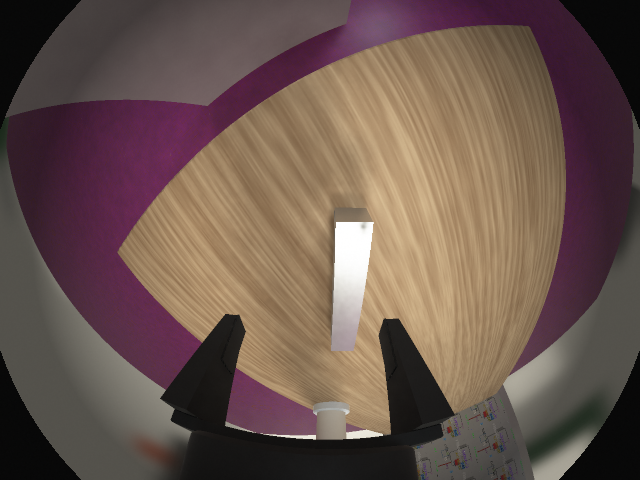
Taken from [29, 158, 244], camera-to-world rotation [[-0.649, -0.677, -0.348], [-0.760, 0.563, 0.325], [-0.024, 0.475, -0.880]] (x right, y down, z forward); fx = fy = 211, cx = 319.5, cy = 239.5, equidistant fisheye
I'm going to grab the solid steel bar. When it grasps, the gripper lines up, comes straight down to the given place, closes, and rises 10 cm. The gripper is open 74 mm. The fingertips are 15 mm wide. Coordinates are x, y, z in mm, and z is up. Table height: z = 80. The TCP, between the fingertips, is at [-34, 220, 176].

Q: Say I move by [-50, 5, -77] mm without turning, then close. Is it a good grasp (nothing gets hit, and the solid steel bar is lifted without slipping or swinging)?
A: Yes.

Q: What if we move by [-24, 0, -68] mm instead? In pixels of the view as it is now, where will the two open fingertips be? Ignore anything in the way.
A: [290, 275] and [379, 275]

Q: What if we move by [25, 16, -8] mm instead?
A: [200, 296] and [327, 306]

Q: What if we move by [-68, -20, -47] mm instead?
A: [342, 312] and [426, 307]

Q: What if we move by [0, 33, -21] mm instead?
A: [226, 315] and [331, 322]
